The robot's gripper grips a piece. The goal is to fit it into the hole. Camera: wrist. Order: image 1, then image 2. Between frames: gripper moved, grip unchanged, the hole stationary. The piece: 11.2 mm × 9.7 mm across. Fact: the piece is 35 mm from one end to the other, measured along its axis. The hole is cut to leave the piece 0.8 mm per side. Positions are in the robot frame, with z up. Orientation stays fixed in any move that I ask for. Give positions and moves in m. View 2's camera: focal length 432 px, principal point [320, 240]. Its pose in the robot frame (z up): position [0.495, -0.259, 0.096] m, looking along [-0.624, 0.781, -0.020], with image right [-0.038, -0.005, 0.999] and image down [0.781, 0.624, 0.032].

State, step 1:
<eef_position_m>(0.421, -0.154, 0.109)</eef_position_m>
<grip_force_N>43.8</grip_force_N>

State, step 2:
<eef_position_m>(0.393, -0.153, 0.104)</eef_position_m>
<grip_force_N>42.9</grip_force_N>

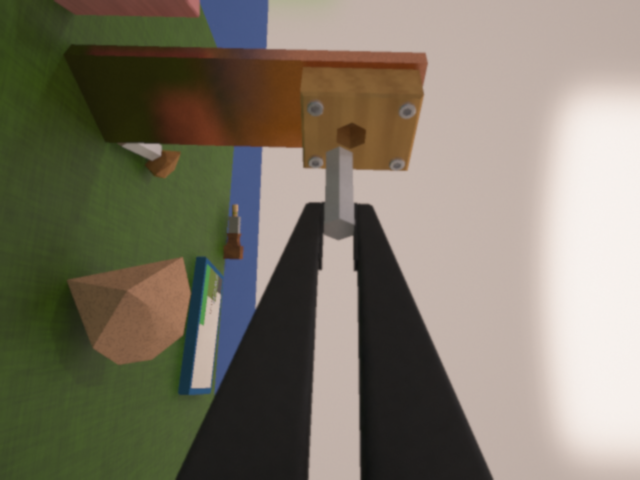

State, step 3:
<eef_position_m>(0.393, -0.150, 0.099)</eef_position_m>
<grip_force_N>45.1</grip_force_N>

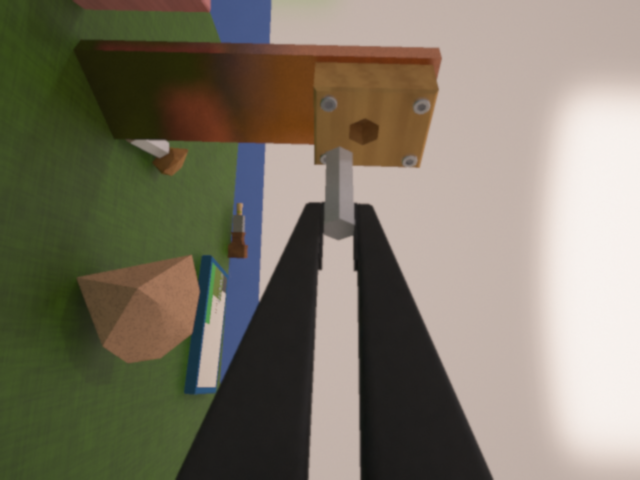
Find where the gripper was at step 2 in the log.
(0.393, -0.153, 0.104)

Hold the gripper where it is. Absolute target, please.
(0.393, -0.150, 0.099)
